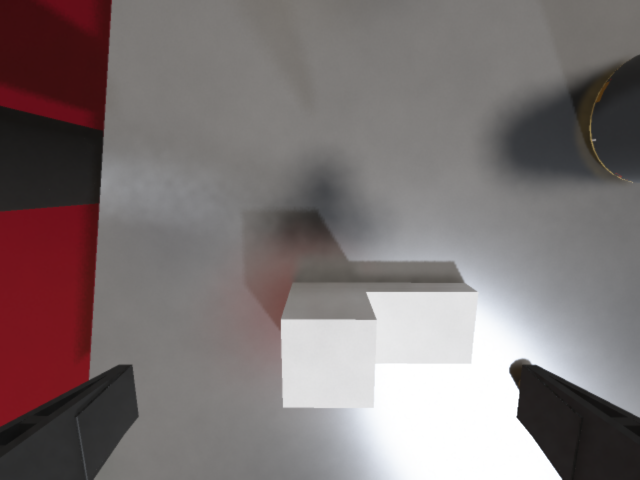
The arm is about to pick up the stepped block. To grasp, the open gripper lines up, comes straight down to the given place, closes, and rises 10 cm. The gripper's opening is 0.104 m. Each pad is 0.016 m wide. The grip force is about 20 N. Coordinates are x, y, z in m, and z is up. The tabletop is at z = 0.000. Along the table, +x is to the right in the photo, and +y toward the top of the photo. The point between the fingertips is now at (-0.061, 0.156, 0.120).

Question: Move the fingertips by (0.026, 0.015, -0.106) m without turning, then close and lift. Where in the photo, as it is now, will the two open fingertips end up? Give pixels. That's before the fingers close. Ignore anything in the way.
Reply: (281, 253) and (456, 253)

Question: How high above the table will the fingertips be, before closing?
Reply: 0.014 m

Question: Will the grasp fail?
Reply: Yes
